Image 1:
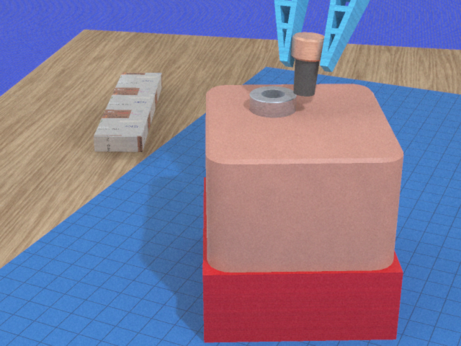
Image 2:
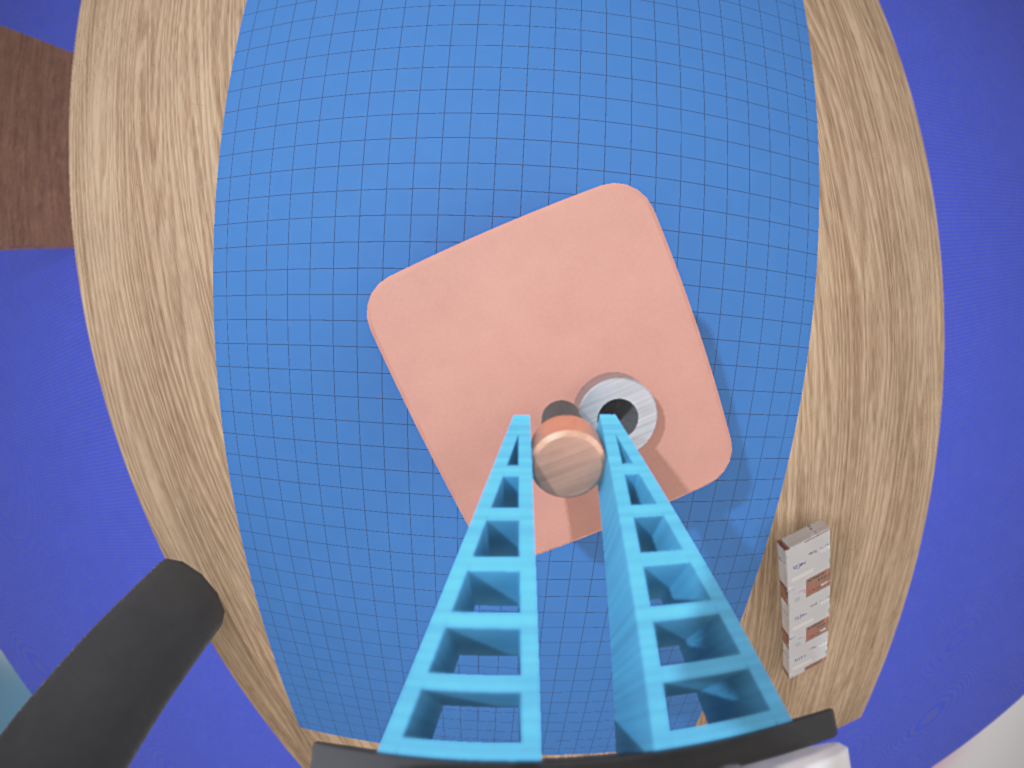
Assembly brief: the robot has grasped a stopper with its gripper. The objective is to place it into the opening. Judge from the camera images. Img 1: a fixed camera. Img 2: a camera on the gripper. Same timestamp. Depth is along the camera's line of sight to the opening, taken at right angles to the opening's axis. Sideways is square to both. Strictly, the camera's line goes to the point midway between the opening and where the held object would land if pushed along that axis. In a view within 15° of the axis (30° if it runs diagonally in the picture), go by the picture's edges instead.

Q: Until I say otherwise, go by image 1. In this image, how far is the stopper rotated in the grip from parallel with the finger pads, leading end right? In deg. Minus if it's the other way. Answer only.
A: -2

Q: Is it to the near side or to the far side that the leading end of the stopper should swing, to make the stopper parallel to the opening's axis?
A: far side

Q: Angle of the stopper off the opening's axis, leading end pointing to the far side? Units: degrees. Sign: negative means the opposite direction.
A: -3

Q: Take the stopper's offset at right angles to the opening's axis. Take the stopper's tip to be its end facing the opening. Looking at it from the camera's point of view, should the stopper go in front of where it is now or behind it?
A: behind

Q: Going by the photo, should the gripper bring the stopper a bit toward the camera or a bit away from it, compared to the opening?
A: A bit away from the camera, 6.4 mm.

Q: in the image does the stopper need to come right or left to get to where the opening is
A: left

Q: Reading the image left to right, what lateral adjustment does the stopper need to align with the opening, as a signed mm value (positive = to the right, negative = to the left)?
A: -15.8 mm
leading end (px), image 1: [303, 93]
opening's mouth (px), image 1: [273, 93]
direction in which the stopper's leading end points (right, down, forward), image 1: [-0.07, 0.92, 0.39]
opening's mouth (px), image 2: [618, 419]
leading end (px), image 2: [561, 418]
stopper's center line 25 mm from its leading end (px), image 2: [566, 457]
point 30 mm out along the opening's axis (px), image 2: [645, 457]
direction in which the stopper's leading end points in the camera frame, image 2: [0.04, -0.29, 0.96]
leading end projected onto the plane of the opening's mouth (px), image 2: [559, 415]
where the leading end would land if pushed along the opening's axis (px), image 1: [303, 99]
